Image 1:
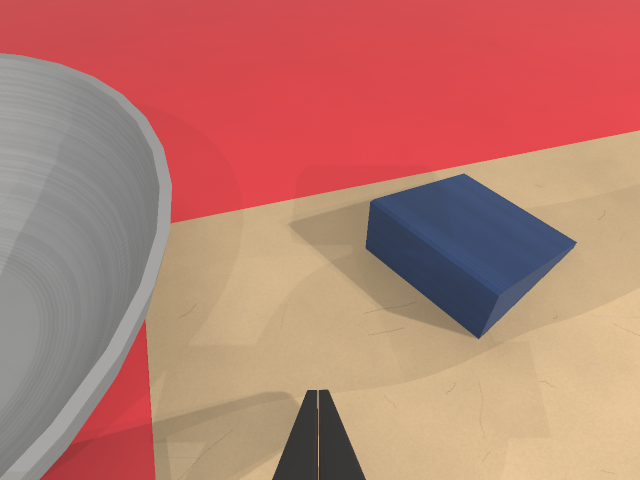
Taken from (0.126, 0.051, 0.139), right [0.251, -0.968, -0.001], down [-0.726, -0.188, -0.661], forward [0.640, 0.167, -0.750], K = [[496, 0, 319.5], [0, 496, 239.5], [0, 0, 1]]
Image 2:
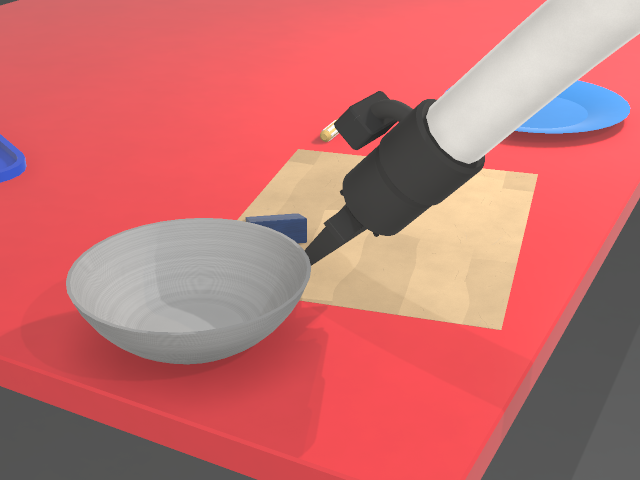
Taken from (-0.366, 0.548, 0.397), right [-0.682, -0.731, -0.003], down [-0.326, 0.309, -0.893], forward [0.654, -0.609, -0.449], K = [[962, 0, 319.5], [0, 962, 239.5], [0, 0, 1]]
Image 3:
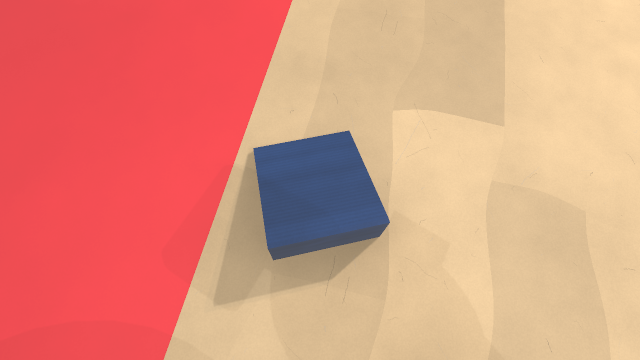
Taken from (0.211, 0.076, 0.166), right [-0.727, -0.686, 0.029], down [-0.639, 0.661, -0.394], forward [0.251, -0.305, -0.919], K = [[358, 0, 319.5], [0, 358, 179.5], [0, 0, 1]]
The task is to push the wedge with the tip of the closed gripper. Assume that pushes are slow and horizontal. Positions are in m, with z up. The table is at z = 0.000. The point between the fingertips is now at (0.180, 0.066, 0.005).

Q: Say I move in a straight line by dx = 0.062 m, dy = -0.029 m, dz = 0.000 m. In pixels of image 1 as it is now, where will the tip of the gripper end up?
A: (444, 260)

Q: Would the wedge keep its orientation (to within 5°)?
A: Yes
